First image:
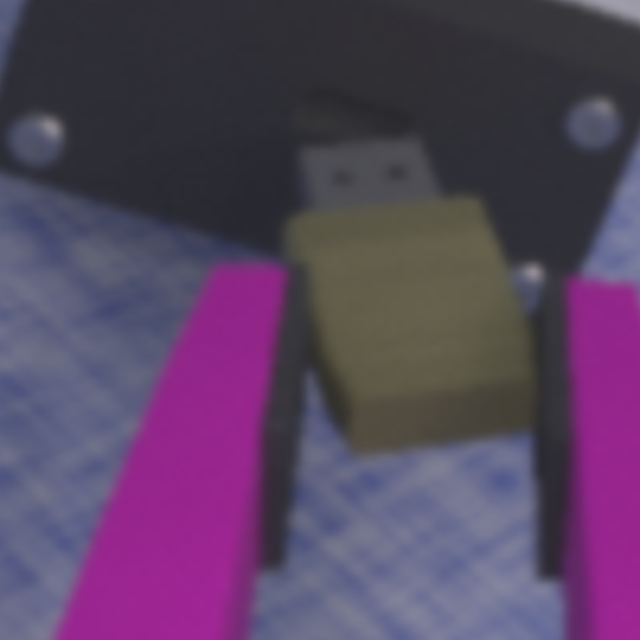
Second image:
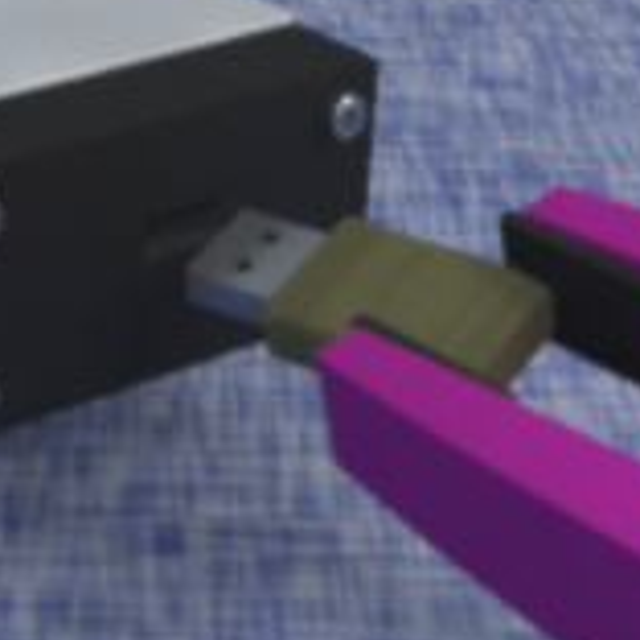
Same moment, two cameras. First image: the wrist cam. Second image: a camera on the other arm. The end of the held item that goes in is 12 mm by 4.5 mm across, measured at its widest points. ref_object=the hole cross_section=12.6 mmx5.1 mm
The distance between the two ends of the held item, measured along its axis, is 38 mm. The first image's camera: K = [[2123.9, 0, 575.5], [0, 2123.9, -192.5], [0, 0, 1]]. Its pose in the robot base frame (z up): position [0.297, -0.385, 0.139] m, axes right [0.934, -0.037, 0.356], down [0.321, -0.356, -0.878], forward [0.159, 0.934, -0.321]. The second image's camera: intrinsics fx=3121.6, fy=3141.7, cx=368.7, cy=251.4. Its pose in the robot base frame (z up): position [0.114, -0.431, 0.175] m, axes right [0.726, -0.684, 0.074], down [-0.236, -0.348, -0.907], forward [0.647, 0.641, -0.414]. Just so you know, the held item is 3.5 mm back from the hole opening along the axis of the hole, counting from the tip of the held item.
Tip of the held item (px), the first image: (357, 161)
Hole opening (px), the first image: (358, 124)
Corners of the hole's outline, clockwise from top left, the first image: (306, 84), (427, 122), (410, 164), (290, 127)
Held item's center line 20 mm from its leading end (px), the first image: (400, 286)
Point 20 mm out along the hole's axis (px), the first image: (345, 233)
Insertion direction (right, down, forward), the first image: [-0.04, -0.36, 0.93]
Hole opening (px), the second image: (190, 227)
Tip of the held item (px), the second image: (215, 253)
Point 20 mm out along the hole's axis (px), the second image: (313, 293)
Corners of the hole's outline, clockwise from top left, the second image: (146, 219), (235, 193), (232, 235), (144, 262)
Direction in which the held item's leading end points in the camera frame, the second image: [-0.85, -0.27, 0.45]
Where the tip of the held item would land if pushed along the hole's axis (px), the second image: (194, 242)
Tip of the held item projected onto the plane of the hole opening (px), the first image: (359, 143)

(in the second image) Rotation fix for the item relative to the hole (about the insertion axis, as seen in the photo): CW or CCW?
CW

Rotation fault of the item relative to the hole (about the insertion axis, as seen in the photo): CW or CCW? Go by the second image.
CCW

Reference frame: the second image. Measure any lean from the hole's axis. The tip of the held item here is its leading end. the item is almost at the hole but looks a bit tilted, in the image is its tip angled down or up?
its tip is angled down.

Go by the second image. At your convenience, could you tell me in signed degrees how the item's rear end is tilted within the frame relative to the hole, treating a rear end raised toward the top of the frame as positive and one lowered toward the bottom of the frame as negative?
+9°

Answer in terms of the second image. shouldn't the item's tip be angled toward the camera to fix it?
no

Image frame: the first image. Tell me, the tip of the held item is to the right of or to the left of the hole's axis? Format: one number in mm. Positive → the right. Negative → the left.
0.3
